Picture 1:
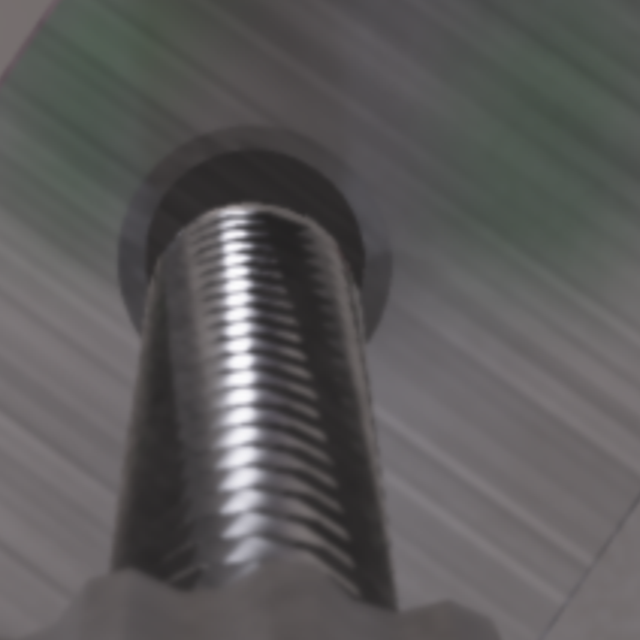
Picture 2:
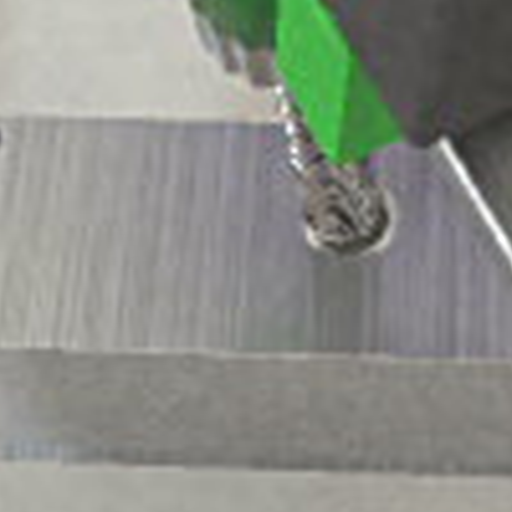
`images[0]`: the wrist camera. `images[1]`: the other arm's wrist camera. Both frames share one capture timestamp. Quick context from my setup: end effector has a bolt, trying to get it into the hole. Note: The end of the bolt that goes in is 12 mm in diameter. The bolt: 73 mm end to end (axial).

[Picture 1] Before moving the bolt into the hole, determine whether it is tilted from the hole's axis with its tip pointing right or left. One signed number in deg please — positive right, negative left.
-2
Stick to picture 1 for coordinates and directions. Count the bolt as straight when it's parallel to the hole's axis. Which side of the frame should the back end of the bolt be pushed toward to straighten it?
Left
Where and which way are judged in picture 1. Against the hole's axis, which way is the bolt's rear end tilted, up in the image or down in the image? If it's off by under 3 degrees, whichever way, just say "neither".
down
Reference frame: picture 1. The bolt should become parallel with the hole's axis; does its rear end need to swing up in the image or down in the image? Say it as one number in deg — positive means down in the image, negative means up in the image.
-5
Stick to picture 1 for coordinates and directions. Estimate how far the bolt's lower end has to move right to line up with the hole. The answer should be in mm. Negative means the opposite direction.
-0.1
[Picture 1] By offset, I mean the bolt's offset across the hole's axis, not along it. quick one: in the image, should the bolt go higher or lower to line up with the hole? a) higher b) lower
a
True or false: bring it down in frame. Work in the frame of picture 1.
False
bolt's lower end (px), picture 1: [253, 300]
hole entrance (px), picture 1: [254, 263]
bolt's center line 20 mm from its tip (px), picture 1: [252, 441]
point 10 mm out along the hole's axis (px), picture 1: [248, 305]
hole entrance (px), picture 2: [349, 216]
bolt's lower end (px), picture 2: [341, 211]
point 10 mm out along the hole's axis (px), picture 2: [348, 184]
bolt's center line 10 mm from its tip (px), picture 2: [335, 183]
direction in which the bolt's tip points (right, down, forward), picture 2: [0.03, 0.44, 0.90]
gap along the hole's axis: 2.9 mm
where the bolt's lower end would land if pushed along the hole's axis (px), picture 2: [342, 220]
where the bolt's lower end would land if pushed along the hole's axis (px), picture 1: [254, 287]
